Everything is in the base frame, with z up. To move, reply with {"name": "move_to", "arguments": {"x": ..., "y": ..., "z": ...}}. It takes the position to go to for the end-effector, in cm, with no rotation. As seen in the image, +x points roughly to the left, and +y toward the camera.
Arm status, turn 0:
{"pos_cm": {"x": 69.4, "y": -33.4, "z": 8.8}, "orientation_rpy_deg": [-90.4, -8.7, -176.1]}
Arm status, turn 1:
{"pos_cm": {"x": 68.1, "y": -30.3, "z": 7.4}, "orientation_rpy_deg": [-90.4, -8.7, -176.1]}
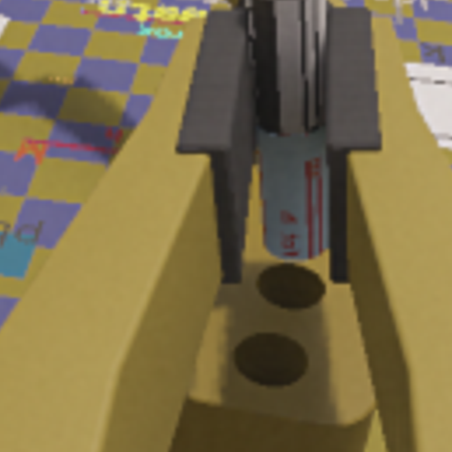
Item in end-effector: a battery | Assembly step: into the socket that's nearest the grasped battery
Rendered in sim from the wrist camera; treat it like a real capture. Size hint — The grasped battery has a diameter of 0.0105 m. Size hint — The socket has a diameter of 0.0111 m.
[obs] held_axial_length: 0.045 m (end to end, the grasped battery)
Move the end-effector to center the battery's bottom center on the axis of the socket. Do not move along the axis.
{"name": "move_to", "arguments": {"x": 68.1, "y": -30.2, "z": 7.4}}

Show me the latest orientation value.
[-90.4, -8.7, -176.1]

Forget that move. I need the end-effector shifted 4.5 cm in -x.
{"name": "move_to", "arguments": {"x": 63.6, "y": -30.3, "z": 7.4}}
